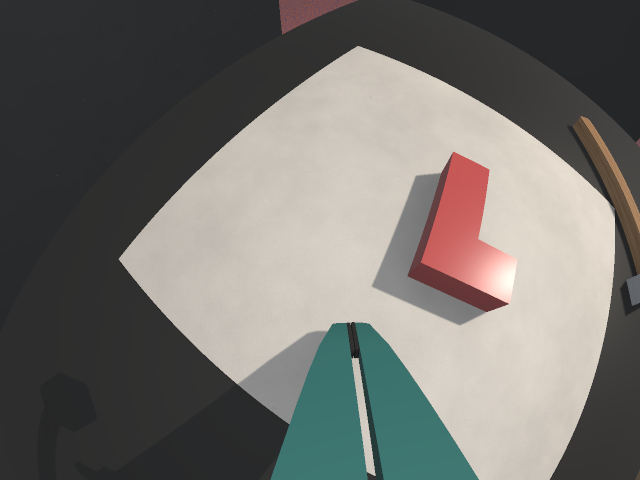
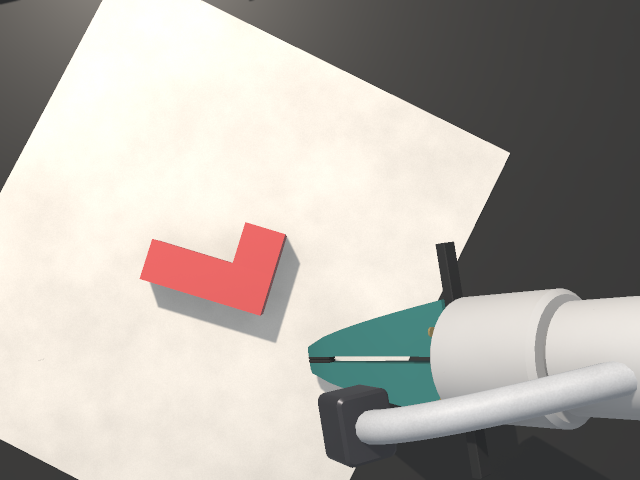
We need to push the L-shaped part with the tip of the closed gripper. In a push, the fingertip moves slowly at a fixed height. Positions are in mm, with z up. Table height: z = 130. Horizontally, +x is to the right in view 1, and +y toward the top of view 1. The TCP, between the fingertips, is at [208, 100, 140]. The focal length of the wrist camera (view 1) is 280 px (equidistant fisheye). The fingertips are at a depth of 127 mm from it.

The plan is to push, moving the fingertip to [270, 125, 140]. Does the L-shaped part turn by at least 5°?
Yes.

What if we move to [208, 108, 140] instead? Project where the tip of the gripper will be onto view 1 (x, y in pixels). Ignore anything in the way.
[349, 309]
